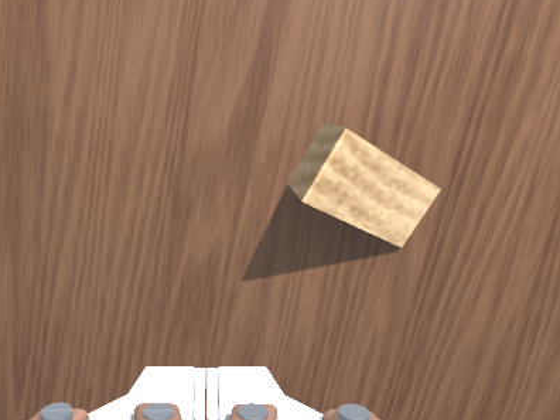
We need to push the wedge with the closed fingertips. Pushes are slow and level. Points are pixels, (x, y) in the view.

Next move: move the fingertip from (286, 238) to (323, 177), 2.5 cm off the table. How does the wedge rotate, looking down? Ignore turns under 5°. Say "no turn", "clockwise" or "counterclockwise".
clockwise
